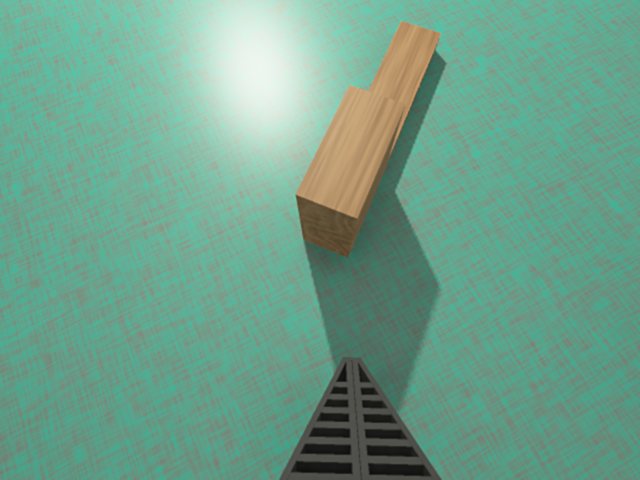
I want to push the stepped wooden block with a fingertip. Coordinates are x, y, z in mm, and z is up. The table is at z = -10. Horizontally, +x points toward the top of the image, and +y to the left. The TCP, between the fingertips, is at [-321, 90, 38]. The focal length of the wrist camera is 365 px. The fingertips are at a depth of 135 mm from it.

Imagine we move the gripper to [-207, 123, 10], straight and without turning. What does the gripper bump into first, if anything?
The stepped wooden block
